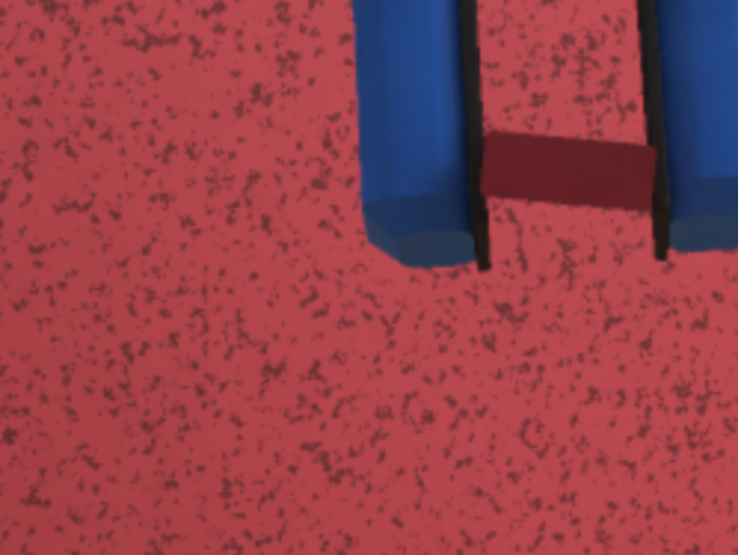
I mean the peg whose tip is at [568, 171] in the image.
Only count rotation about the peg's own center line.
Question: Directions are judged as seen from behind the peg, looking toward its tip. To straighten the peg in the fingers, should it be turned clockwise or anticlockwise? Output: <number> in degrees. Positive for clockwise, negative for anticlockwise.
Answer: 9
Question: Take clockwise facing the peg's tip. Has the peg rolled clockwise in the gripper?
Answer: yes
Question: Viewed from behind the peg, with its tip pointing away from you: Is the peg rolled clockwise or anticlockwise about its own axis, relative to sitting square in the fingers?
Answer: anticlockwise
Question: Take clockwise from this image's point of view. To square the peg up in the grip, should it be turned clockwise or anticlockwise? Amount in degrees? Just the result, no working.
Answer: 9° anticlockwise
